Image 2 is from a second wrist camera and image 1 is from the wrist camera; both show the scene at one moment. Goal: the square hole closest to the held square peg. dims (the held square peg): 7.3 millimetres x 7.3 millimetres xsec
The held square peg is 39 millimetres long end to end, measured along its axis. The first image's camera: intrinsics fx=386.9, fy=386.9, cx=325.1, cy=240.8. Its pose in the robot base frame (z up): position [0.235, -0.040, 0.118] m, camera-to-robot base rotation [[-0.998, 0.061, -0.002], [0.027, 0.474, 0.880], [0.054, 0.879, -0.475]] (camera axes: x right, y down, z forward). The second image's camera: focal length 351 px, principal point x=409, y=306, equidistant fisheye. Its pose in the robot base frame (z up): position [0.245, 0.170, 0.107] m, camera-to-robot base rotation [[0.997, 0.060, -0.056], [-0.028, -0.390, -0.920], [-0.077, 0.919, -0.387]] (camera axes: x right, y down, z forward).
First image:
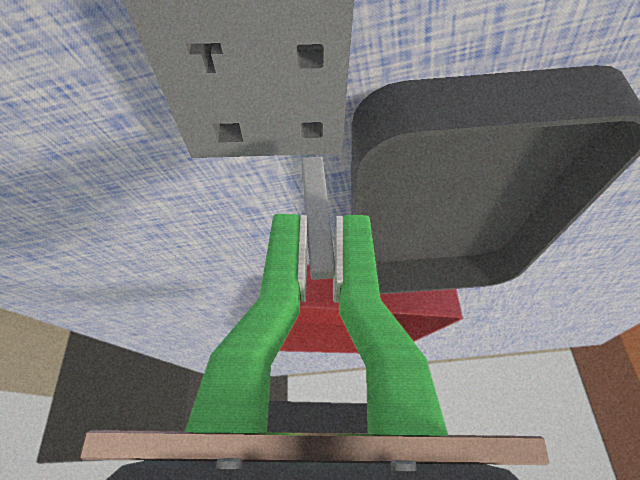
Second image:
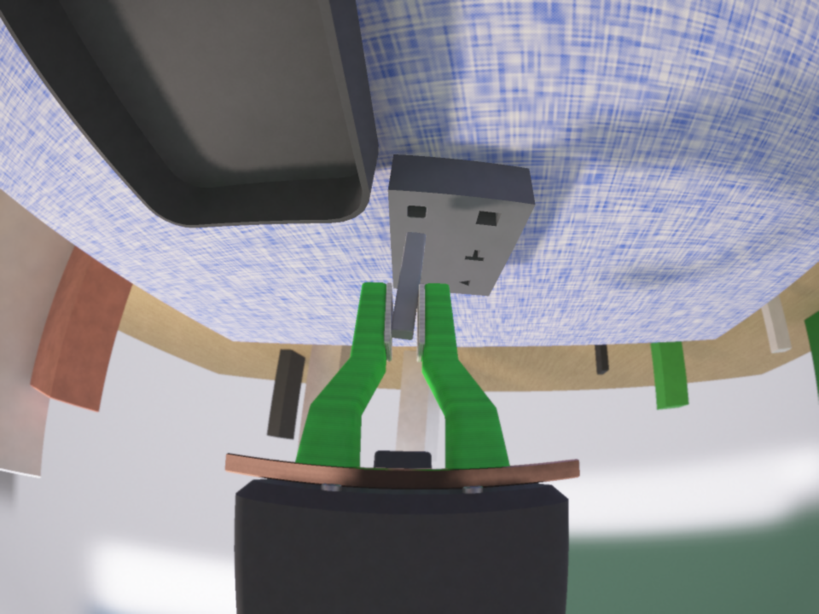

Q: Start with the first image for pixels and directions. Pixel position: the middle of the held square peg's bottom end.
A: x=311, y=162
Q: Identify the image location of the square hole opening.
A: x=311, y=130
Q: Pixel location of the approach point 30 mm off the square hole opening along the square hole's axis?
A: x=315, y=202
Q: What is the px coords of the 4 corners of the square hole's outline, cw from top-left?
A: x=300, y=123, x=322, y=122, x=322, y=138, x=301, y=138
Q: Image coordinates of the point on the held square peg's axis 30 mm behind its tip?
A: x=320, y=245
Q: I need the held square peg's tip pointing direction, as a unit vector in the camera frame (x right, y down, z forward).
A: [-0.10, -0.91, 0.39]
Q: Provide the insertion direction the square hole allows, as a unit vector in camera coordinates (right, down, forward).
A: [-0.05, -0.88, 0.47]
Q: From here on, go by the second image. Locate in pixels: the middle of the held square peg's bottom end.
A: x=416, y=238
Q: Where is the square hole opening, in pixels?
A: x=416, y=212
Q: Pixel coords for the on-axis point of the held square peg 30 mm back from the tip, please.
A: x=405, y=308
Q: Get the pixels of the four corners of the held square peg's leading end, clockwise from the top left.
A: x=406, y=230, x=426, y=233, x=425, y=245, x=406, y=243
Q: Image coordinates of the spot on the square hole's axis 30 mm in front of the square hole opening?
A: x=411, y=278
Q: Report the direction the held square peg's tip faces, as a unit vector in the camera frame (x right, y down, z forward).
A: [0.12, -0.88, 0.47]
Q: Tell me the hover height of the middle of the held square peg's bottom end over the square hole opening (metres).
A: 0.0133 m
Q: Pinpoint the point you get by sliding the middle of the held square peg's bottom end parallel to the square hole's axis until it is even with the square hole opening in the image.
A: x=418, y=210
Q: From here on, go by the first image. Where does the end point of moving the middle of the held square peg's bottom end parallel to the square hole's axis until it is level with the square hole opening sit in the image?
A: x=310, y=132
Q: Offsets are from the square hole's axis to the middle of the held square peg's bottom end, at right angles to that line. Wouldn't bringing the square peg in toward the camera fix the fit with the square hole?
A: Yes
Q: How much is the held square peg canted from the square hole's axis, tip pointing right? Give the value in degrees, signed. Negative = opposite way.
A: -2.6
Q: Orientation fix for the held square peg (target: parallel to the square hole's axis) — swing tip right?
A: yes
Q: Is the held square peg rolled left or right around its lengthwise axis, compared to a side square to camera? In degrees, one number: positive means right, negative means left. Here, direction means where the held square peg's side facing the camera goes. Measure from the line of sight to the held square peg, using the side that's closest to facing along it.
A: 3.0
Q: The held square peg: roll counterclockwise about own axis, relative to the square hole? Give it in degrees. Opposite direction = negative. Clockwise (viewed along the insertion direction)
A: 0.0
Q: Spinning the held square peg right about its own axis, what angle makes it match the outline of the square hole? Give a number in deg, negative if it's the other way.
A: 0.0
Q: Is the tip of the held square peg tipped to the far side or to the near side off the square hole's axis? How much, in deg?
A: near side, 5.1°
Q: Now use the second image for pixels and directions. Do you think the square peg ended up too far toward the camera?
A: Yes
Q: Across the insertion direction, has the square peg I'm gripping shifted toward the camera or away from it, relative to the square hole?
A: It has shifted toward the camera.
